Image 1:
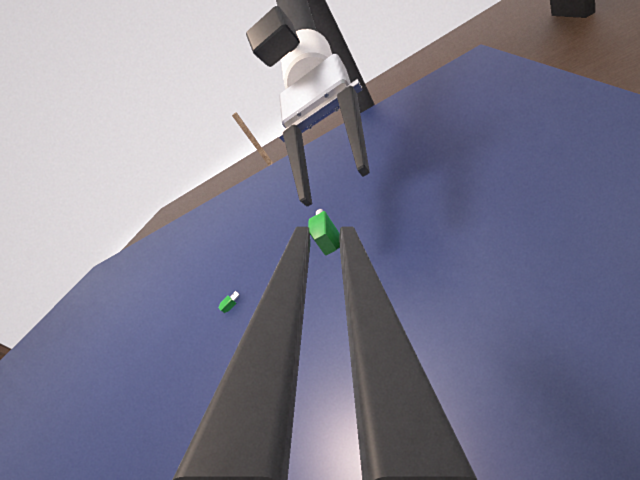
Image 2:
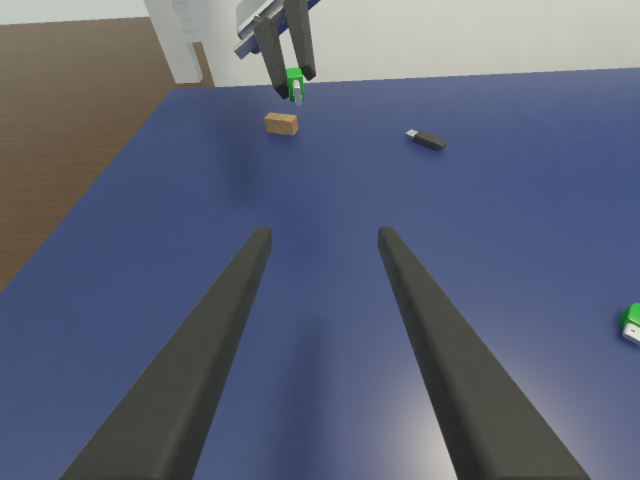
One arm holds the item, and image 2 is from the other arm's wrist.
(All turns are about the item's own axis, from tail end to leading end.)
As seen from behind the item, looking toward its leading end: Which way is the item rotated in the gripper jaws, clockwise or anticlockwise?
anticlockwise
